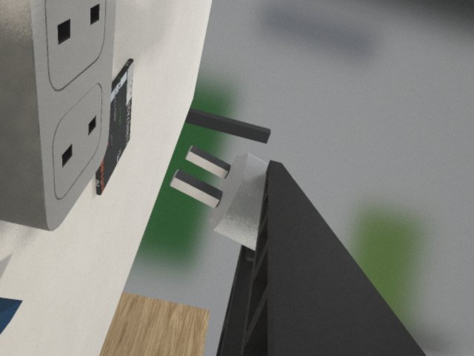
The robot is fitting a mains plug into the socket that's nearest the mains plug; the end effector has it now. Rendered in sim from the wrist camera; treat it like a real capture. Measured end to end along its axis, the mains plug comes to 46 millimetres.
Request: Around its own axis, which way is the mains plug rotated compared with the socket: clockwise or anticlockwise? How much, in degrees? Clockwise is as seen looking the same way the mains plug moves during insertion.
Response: 6 degrees clockwise
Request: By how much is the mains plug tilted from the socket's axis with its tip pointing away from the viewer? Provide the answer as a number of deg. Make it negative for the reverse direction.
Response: -2
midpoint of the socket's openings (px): (80,139)
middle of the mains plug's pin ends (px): (181,163)
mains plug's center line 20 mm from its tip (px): (227,186)
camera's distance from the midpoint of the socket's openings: 14.5 cm
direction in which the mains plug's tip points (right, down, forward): [-0.88, -0.46, -0.13]
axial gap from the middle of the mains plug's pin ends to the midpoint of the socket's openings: 37.8 mm
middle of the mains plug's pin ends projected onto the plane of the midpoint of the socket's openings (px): (81,138)
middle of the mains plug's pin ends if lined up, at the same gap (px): (180,164)
